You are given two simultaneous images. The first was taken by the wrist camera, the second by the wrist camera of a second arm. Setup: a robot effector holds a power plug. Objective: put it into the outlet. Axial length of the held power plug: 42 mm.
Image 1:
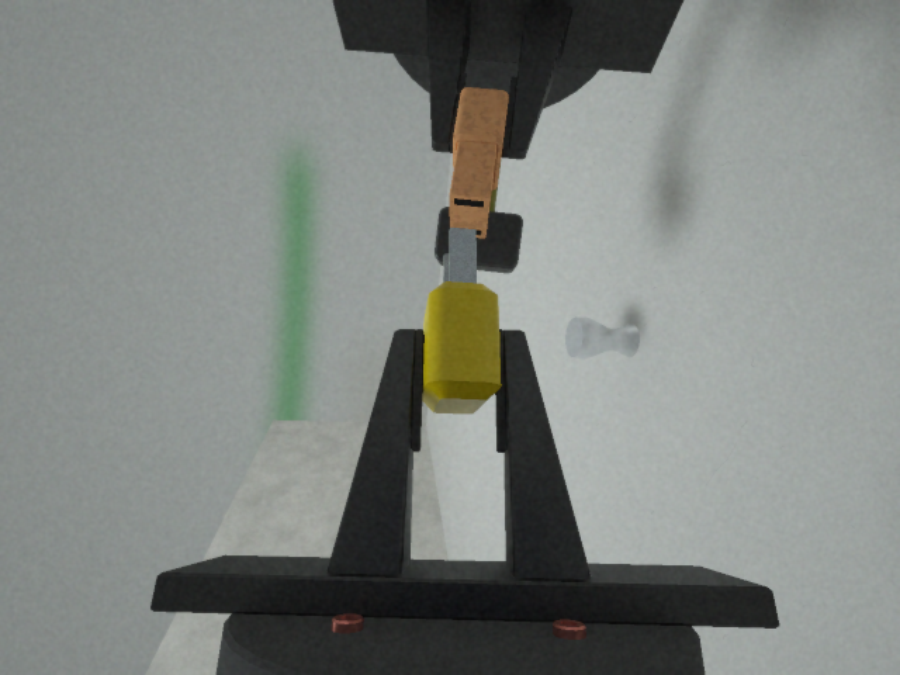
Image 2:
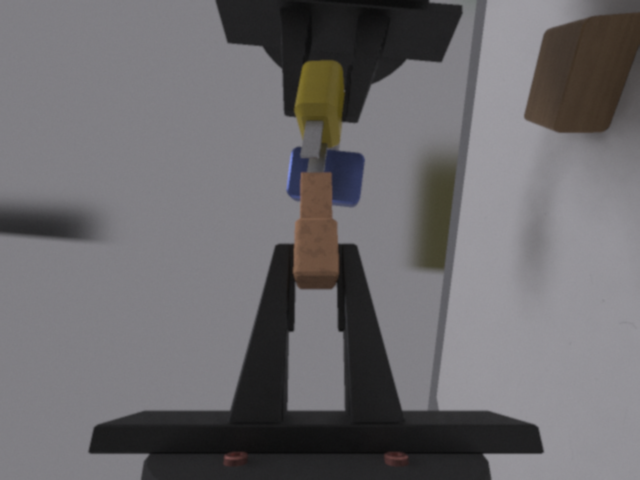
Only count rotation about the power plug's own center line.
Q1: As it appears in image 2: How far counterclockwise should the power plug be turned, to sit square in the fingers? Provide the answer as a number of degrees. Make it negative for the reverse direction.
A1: -8
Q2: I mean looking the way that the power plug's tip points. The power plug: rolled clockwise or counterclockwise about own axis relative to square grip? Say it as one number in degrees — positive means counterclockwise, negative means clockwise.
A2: -8
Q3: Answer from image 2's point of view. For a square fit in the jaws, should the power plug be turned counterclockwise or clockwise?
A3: clockwise
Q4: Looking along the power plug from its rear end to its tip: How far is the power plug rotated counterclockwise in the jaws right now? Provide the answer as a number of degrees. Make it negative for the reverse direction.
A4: -8
